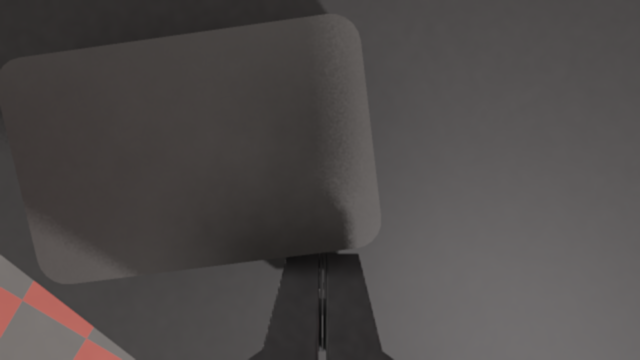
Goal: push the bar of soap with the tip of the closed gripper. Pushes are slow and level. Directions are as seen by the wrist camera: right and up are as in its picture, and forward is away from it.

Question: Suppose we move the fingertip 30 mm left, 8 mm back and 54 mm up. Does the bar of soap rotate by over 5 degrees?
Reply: Yes

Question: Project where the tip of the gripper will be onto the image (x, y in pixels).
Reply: [218, 90]
